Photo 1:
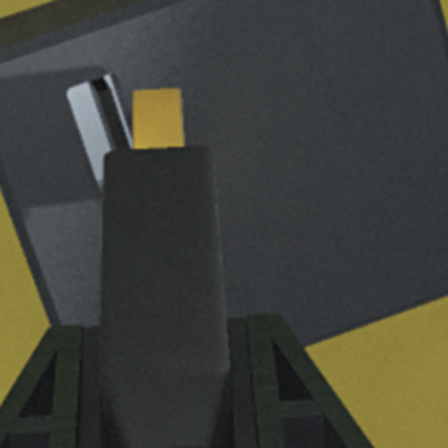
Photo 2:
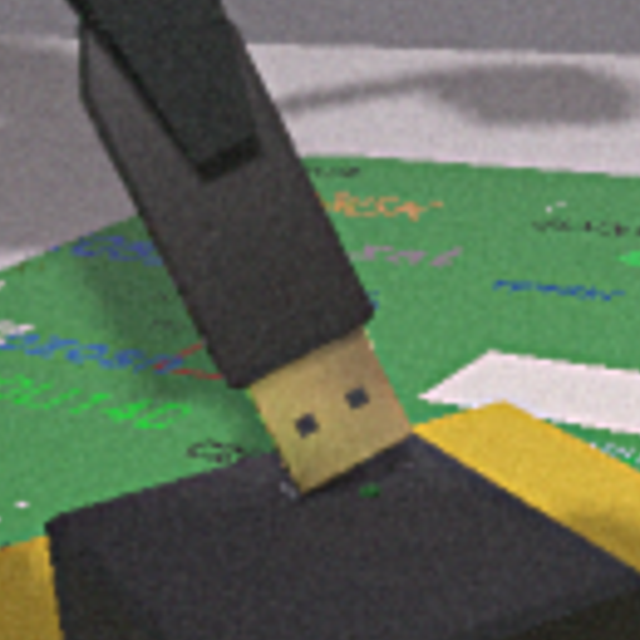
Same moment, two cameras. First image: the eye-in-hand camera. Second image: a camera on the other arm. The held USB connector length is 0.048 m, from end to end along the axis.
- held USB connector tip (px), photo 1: (160, 144)
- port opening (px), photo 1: (112, 143)
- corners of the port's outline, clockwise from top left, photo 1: (65, 89), (116, 72), (157, 195), (107, 212)
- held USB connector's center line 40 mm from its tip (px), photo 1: (169, 427)
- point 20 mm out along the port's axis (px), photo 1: (141, 196)
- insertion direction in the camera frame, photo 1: [-0.19, -0.31, 0.93]
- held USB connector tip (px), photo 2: (353, 459)
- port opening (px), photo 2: (344, 475)
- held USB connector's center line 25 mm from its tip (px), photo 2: (236, 223)
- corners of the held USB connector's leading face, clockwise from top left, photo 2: (292, 484), (404, 424), (415, 434), (301, 496)
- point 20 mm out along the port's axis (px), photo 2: (323, 278)
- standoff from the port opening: 3 mm
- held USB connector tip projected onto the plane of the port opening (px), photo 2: (357, 491)
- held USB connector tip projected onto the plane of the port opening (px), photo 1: (155, 136)

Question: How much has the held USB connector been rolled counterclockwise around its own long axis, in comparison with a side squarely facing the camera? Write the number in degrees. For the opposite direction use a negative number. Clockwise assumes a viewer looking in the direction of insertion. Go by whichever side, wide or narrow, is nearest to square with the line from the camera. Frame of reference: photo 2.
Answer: 5

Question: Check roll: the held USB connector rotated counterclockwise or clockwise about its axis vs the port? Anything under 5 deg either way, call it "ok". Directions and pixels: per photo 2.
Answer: clockwise

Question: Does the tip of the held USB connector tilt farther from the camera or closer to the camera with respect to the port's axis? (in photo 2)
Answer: closer

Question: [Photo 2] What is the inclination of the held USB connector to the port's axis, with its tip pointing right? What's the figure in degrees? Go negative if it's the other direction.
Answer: 20

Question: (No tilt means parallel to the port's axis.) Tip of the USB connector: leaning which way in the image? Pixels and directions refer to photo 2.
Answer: Right

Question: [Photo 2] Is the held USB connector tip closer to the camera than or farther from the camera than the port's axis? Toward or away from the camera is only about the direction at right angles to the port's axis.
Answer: closer

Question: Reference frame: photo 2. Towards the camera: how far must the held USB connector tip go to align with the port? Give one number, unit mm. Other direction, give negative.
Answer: -4

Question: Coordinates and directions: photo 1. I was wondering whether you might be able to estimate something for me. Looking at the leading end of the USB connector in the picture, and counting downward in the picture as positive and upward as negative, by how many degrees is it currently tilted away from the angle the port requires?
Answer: -19°

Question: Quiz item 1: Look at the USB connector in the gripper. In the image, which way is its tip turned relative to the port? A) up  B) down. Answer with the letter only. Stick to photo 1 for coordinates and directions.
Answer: A
